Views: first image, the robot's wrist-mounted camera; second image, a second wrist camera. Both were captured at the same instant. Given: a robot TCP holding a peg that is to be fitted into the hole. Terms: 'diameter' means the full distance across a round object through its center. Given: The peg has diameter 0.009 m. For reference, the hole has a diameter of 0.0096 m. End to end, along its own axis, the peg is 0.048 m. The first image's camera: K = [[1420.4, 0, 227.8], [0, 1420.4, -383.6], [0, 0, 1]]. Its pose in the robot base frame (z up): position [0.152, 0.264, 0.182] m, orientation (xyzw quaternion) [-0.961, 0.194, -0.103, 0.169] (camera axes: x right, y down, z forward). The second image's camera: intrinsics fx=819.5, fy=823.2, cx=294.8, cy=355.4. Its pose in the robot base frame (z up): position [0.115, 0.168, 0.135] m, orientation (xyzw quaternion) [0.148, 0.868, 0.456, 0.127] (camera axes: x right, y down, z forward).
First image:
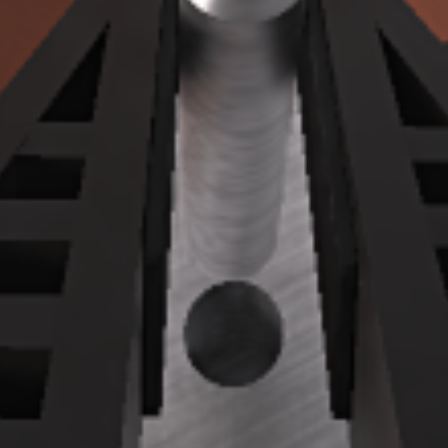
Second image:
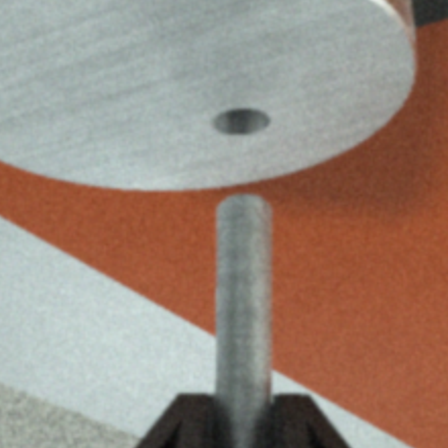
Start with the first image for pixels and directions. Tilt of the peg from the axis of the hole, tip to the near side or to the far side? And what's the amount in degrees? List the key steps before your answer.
If it were straight, the peg would be seen about 22° from end-on
It's seen about 21° from end-on
Its rear end leans 22 - 21 = 1° to the near side, so its tip points to the far side
=> far side, 1 deg

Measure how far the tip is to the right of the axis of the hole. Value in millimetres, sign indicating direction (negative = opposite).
1.0

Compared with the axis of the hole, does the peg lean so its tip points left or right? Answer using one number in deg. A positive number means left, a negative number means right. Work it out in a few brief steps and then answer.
Tip at [229, 235]
30 mm back along its center line: [237, 80]
If it were straight, that would be at [205, 77]
The difference has a component of 31.5 px right
At about 13.06 px/mm, that's 31.5 / 13.06 = 2.4 mm
Its rear end leans asin(2.4 / 30) = 5° that way, so its tip points left
=> 5

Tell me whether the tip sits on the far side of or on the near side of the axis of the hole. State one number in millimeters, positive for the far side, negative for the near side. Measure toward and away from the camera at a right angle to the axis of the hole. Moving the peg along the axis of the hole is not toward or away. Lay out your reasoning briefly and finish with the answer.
The first image: tip at [229, 235], hole at [233, 332]
The second image: tip at [244, 201], hole at [240, 122]
Let g be the gap along the axis, d the offset away from the first image's camera, and s the offset to the right in the first image
s ≈ 1.0 mm
In the first image it looks 7.9 mm out along the axis: 0.32 g + 0.95 d - 0.01 s = 7.9
In the second image it looks 12.4 mm out along the axis: 0.9 g + 0.42 d + 0.06 s = 12.4
Solving: g = 11.7 mm, d = 4.4 mm
=> 4.4

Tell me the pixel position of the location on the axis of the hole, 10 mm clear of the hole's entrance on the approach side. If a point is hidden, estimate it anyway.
[227, 293]

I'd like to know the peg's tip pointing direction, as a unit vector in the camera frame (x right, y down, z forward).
[-0.02, 0.71, 0.71]

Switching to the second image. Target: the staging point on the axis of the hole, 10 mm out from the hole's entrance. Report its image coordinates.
[245, 181]

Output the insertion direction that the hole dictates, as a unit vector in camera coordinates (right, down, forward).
[-0.09, -0.98, 0.16]

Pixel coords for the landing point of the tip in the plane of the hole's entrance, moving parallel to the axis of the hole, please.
[239, 134]

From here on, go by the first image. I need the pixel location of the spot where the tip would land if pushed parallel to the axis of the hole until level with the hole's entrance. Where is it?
[236, 284]

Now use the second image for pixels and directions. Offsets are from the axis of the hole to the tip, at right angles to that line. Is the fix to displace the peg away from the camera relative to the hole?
No

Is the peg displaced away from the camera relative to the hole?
Yes
